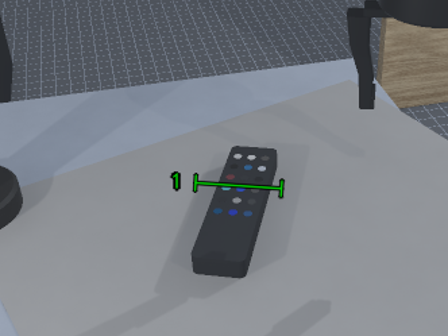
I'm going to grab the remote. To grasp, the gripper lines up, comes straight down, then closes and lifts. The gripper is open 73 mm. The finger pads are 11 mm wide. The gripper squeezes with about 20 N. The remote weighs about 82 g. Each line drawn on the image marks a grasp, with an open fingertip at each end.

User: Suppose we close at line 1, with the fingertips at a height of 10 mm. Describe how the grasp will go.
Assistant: It's held firmly, and lifts cleanly.
